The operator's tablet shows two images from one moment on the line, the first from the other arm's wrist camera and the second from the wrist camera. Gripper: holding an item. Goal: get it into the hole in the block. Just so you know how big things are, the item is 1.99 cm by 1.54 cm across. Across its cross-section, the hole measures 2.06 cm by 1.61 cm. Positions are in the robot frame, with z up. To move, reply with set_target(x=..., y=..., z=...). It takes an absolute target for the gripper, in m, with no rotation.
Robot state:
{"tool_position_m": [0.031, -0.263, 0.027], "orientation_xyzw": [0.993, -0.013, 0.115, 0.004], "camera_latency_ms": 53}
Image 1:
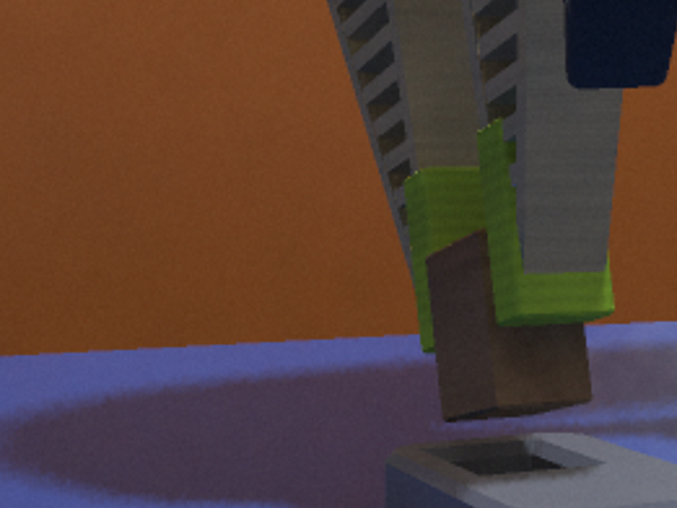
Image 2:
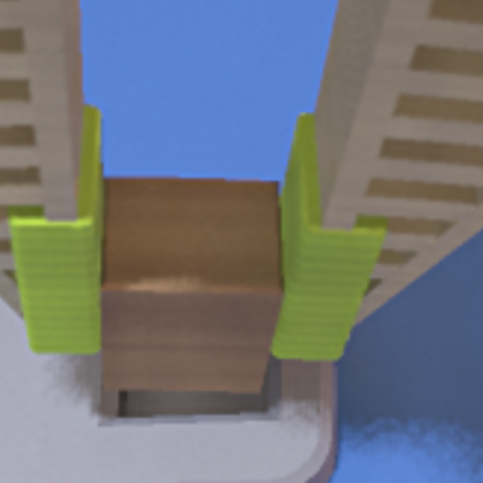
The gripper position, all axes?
[0.031, -0.263, 0.027]
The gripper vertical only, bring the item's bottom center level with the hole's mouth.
set_target(x=0.031, y=-0.263, z=0.021)
